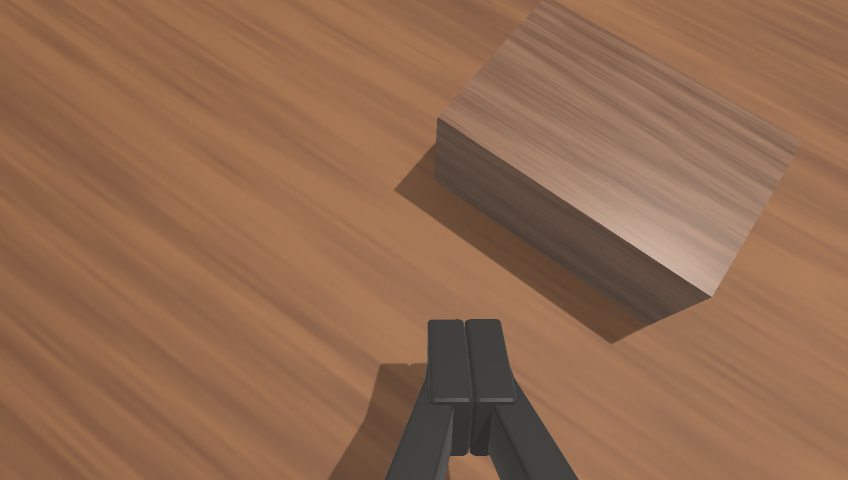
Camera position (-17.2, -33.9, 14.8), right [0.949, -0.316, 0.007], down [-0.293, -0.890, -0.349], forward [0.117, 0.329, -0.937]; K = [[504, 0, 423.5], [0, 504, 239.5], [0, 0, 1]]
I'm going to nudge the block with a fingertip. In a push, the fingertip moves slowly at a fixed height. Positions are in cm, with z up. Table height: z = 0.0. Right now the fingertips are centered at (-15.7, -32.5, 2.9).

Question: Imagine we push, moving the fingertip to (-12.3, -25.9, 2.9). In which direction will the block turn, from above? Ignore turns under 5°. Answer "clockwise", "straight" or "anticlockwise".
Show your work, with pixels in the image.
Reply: The push goes from (462, 346) to (496, 85).
In the image, it goes mostly up.
The center of mass is at (596, 162). Projected to the push's height, it's at (610, 141).
The push's line passes left of the center of mass.
Pushing up, left of the center of mass, turns it clockwise.
Answer: clockwise

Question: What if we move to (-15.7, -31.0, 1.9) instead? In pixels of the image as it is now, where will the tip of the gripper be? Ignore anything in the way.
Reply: (439, 295)
